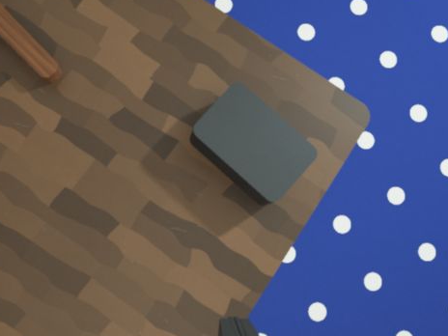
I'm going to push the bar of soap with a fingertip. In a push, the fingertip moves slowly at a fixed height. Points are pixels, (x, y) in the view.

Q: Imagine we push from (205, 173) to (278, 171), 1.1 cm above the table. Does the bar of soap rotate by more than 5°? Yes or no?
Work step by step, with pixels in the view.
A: In the view, it goes mostly right.
The center of mass is at (251, 145).
The push's line passes below the center of mass.
Pushing right, below the center of mass, turns it counterclockwise.
Answer: Yes
